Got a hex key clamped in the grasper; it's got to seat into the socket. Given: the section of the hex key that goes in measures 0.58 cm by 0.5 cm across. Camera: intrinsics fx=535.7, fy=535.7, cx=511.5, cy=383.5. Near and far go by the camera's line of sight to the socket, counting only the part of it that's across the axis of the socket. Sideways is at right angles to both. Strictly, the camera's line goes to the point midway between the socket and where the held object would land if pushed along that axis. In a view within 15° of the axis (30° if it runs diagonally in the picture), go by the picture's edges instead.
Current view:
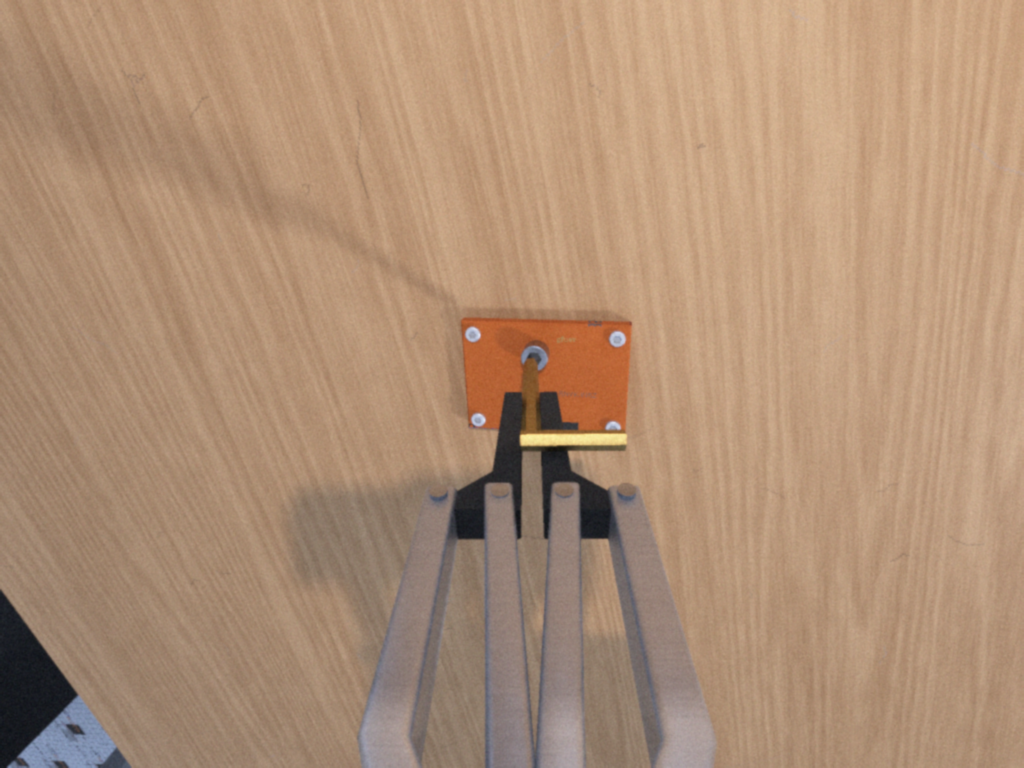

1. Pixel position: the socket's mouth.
(533, 359)
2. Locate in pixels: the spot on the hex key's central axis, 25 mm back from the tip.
(530, 384)
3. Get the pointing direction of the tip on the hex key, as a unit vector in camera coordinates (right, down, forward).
[0.03, -0.33, 0.95]
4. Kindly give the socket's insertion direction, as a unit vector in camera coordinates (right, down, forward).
[0.19, -0.41, 0.89]
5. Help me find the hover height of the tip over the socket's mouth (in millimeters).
8.8
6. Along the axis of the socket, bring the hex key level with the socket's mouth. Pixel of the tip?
(533, 356)
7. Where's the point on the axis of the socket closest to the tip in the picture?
(530, 367)
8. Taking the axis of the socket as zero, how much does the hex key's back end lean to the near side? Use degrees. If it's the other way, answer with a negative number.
8
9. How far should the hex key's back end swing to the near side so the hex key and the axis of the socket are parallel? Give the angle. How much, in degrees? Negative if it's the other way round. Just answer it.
-8
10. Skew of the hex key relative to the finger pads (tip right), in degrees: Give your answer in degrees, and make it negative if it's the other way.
0
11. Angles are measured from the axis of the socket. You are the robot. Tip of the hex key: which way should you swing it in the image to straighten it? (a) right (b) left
a
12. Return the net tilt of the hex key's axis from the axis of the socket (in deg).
11
